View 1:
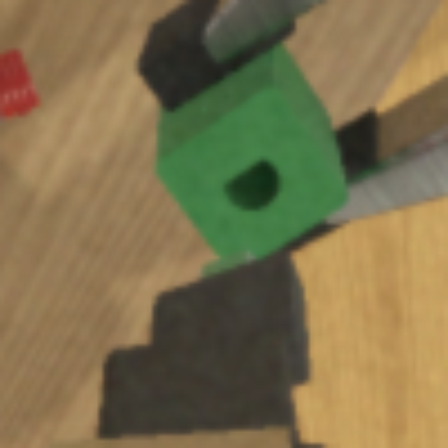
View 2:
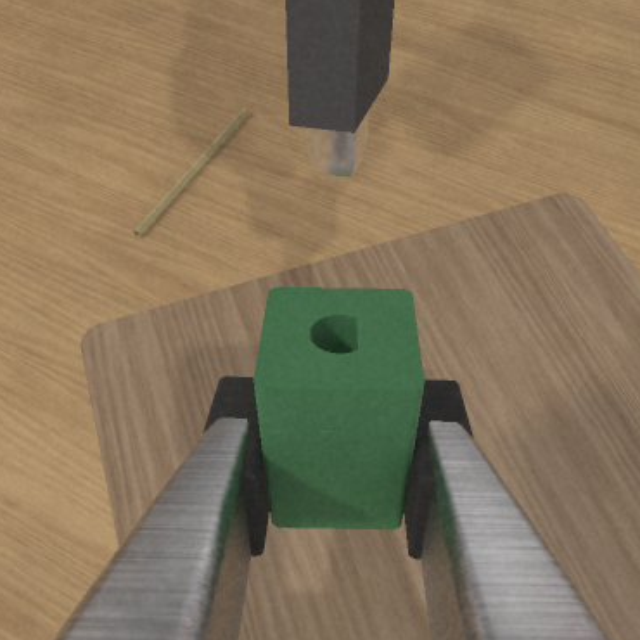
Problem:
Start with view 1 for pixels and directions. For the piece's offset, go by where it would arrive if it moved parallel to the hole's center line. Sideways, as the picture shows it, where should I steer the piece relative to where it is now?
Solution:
Further right
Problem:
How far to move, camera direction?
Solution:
2 mm toward the camera.
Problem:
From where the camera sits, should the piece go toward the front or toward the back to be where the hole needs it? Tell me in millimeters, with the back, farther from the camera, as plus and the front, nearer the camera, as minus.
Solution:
-2 mm
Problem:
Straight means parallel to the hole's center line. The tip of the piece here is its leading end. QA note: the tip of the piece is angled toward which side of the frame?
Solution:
Right
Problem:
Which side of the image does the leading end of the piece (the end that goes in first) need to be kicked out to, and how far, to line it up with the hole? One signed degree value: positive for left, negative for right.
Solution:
2°
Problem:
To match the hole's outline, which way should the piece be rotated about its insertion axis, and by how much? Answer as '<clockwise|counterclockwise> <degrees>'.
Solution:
counterclockwise 13
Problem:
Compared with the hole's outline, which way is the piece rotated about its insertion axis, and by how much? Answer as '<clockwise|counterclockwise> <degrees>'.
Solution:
clockwise 13
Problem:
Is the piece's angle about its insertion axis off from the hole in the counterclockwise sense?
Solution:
No.
